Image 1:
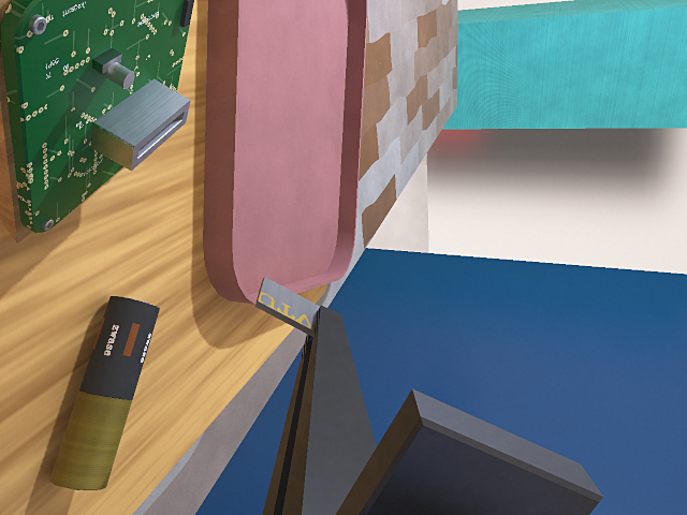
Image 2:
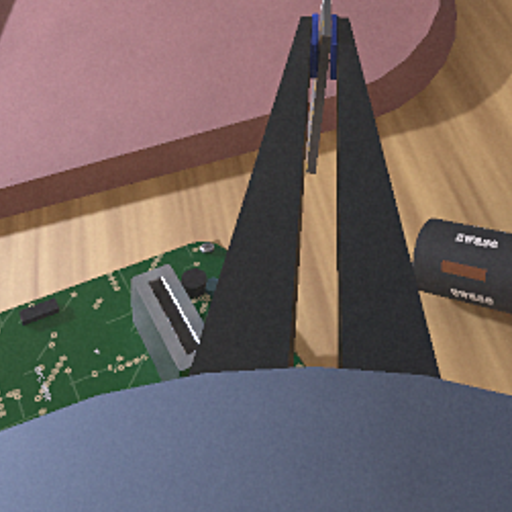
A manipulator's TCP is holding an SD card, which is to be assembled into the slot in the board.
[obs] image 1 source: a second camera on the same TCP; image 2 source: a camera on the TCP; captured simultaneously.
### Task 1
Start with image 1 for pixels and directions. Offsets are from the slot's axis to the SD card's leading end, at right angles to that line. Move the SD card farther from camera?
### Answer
No
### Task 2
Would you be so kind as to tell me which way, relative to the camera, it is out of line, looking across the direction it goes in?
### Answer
Away from the camera
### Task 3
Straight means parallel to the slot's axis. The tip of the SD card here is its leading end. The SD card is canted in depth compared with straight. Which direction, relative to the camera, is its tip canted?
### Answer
Toward the camera
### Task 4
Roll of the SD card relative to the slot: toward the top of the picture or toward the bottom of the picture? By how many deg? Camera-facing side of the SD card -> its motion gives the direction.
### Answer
33° up
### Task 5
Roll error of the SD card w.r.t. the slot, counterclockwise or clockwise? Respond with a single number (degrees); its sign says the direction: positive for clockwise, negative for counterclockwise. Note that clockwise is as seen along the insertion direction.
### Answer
33
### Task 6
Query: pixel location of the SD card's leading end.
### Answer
(259, 290)
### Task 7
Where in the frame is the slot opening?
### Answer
(162, 134)
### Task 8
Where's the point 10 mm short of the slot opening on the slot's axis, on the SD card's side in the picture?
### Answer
(189, 149)
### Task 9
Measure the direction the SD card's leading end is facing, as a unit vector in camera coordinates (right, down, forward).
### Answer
[-0.85, -0.49, -0.20]
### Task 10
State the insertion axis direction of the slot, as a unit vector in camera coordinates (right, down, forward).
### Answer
[-0.86, -0.50, -0.08]
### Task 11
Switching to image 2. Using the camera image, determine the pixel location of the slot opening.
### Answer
(174, 313)
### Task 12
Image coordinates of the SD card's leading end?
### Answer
(311, 146)
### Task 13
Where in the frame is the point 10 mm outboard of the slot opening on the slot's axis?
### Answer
(174, 282)
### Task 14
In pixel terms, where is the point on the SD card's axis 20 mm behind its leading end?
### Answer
(321, 65)
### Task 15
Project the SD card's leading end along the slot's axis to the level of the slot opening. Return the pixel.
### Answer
(296, 320)
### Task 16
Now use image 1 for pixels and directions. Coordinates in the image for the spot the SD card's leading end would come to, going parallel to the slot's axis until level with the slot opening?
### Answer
(124, 214)
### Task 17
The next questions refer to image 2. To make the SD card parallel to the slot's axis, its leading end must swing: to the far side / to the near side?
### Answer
far side
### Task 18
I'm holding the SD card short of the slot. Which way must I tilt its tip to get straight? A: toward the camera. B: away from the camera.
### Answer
B
